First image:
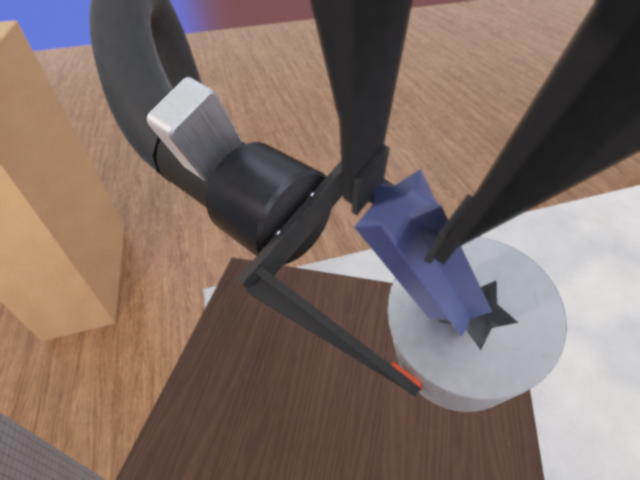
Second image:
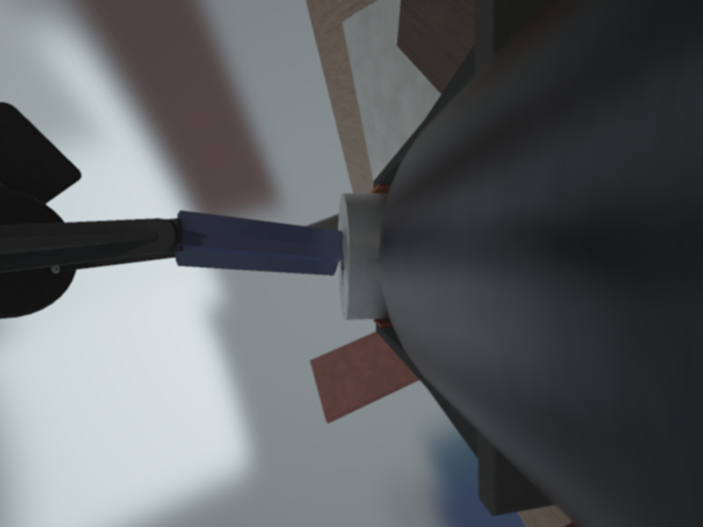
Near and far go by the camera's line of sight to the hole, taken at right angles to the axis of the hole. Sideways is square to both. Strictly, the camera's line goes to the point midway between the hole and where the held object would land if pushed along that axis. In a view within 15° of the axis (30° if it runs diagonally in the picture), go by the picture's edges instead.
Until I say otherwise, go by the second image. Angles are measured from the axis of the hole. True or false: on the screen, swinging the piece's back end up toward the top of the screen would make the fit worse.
True
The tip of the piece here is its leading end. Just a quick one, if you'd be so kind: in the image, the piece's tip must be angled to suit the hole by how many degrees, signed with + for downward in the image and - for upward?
-6°
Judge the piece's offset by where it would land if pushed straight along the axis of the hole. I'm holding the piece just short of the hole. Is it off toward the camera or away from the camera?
It's off toward the camera.
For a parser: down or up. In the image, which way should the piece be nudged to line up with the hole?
down
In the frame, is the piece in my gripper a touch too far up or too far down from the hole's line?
up
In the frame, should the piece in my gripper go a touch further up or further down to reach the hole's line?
down
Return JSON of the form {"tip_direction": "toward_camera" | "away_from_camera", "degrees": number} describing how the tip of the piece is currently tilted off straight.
{"tip_direction": "away_from_camera", "degrees": 17}
